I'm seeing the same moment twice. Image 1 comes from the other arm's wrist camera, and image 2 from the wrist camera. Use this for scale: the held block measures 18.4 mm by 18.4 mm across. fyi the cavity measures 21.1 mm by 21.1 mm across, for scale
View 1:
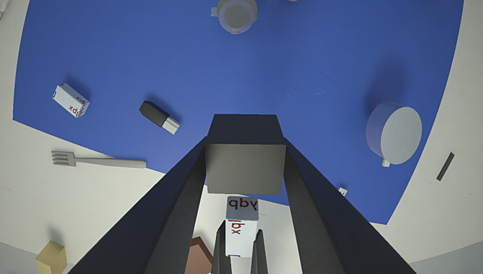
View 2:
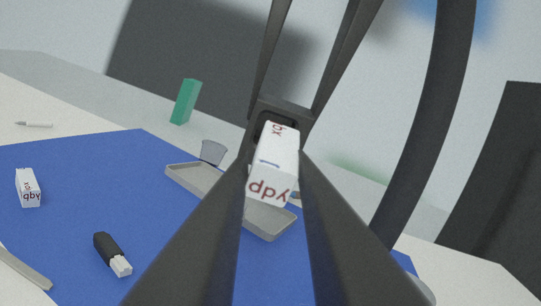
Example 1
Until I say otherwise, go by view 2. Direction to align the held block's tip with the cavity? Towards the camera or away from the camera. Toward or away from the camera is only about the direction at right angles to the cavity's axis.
away

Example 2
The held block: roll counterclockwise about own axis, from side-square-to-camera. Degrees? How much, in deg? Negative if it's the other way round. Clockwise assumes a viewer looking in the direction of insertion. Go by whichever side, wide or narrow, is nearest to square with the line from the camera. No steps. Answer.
-11

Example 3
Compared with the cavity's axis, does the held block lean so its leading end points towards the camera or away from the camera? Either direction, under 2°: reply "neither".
towards

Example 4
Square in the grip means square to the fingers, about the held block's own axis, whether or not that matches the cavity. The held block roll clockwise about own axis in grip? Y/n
yes

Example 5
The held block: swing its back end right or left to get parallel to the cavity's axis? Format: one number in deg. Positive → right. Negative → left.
6
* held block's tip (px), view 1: (242, 207)
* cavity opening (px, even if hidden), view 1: (241, 177)
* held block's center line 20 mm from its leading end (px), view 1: (240, 228)
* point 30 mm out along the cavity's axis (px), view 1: (240, 218)
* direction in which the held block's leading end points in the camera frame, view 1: [0.05, -0.83, -0.55]
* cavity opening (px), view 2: (274, 133)
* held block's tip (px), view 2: (277, 140)
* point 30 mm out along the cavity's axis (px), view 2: (274, 152)
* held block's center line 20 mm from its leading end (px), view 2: (274, 159)
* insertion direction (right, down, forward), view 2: [0.01, -0.37, 0.93]
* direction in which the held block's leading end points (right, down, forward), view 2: [0.10, -0.49, 0.86]
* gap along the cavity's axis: 19.0 mm
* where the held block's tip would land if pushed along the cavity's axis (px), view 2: (277, 129)
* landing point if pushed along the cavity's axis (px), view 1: (242, 180)
